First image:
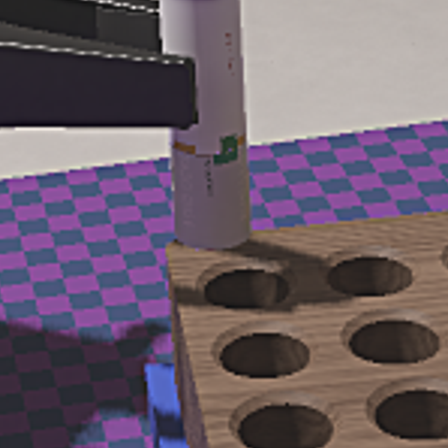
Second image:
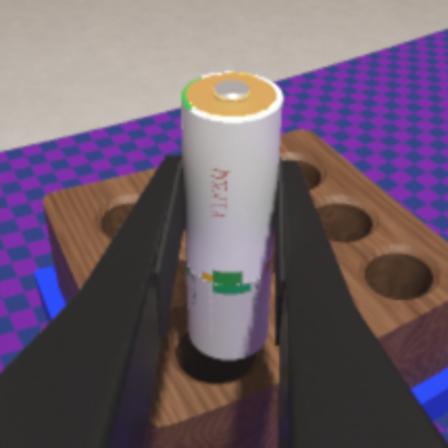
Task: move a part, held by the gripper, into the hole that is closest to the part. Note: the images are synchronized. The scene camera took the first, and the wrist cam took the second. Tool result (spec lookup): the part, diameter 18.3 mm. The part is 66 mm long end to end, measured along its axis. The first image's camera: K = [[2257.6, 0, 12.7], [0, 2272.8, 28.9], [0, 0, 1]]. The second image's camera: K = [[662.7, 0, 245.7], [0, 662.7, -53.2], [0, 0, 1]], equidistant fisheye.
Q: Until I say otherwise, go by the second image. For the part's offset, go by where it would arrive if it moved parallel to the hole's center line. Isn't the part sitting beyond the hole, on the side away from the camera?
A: No
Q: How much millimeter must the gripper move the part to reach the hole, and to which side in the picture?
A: 3.1 mm to the left
